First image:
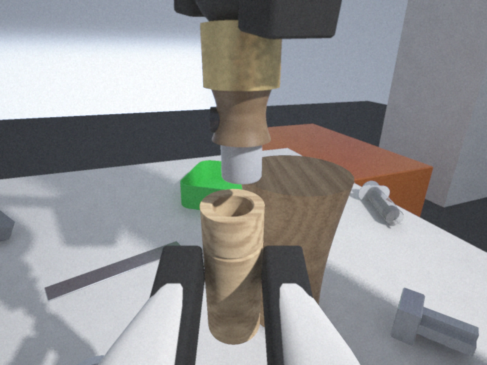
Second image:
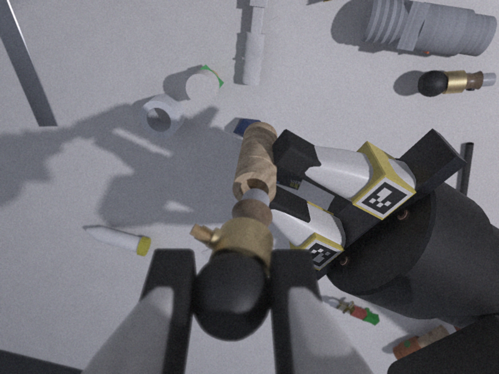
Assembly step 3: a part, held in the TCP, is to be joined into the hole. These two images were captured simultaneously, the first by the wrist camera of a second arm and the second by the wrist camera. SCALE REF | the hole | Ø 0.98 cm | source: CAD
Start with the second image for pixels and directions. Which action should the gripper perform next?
Swing the part's tail end 5 degrees to the right and 2 degrees away from the viewer, pivoting on its leading end. Shift the part 1.1 mm to the left and 1.9 mm away from the viewer. Then push it straight in.
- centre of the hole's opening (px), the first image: (232, 204)
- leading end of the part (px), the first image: (241, 177)
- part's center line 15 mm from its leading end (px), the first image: (241, 110)
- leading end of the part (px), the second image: (256, 199)
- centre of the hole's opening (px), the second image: (254, 190)
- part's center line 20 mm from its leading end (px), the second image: (245, 239)
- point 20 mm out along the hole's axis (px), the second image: (249, 229)
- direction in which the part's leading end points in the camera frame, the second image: [0.17, -0.54, 0.83]
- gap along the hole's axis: 7.4 mm
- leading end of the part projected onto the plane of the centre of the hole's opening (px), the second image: (257, 186)
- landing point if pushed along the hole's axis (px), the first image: (241, 204)
